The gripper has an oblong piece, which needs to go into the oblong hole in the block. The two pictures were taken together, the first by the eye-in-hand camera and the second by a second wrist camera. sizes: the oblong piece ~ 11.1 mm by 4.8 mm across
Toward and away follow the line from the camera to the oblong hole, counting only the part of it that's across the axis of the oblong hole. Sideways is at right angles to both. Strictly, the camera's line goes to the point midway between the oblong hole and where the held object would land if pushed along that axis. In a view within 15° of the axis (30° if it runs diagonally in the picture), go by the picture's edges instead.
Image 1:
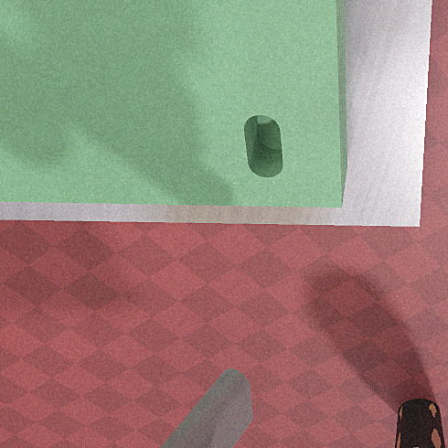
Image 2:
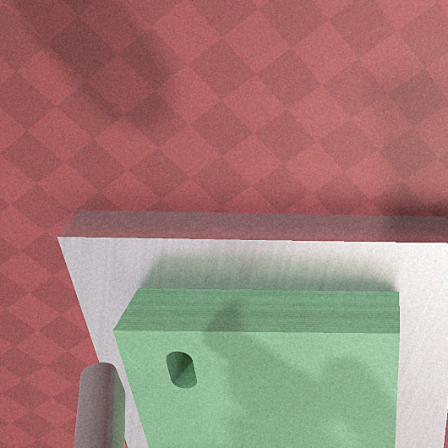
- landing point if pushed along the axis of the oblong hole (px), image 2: (165,274)
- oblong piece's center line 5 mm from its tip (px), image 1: (216,423)
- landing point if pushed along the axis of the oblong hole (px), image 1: (270,273)

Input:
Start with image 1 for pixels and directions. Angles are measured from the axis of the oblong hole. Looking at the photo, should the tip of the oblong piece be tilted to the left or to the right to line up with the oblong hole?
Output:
To the left.
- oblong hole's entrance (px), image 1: (263,147)
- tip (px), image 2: (103,385)

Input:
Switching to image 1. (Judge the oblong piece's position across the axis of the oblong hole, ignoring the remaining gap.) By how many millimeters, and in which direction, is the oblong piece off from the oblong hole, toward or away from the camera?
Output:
27.1 mm away from the camera

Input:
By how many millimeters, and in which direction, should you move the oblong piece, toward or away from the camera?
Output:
27.1 mm toward the camera
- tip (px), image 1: (238,396)
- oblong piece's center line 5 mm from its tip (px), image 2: (102,413)
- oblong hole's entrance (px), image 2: (181,370)
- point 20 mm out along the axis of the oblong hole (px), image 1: (233,226)

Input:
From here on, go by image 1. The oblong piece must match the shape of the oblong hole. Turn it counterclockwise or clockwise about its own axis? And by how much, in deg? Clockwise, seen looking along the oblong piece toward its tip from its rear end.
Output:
0.0 deg

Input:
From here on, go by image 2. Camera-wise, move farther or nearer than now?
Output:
Farther

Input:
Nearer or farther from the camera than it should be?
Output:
nearer
